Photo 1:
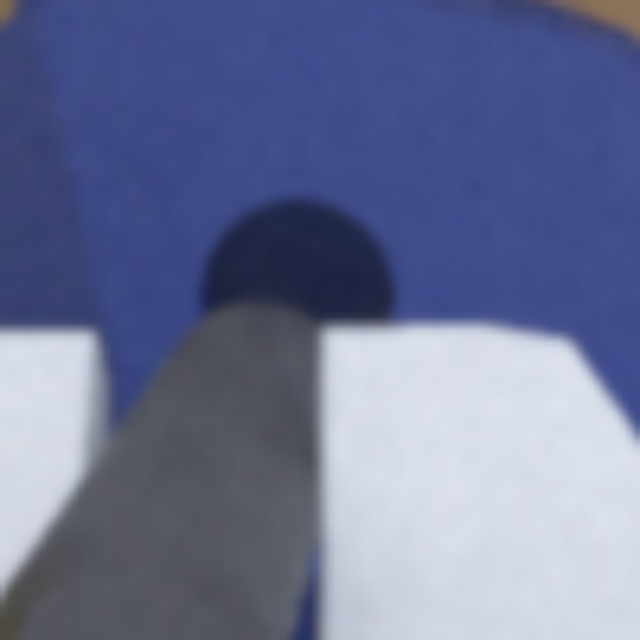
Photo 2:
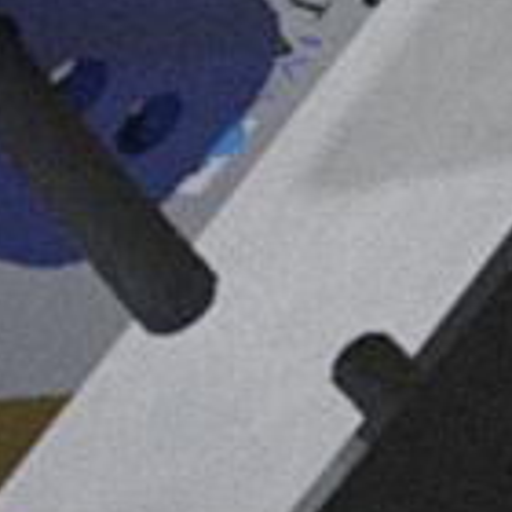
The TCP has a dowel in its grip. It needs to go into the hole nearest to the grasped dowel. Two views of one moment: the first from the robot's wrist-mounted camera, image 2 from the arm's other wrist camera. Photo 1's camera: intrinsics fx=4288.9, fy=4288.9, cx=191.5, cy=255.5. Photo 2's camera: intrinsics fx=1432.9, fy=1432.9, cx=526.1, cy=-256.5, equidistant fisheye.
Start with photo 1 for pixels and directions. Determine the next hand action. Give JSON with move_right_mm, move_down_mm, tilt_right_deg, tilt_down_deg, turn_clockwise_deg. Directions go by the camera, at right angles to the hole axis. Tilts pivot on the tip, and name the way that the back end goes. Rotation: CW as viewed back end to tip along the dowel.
{"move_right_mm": -0.2, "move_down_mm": -0.4, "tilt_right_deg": 0, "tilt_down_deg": 0, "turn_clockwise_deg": 0}
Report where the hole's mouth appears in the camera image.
[297, 296]
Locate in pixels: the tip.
[258, 398]
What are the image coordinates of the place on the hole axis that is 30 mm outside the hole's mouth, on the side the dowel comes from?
[248, 393]
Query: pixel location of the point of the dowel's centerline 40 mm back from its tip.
[151, 616]
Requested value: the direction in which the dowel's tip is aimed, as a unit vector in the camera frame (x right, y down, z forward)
[0.08, -0.09, 0.99]
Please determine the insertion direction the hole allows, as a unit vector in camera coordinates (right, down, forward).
[0.08, -0.09, 0.99]
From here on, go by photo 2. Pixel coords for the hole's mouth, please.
[149, 124]
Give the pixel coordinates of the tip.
[352, 350]
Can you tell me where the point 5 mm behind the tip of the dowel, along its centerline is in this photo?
[395, 393]
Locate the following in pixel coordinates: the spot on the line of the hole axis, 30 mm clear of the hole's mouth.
[373, 365]
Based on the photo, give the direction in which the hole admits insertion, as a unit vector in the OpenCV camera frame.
[-0.70, -0.52, 0.49]
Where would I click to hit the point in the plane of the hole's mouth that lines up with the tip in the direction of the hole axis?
[145, 126]
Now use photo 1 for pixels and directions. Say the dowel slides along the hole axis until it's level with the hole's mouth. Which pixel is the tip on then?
[302, 306]
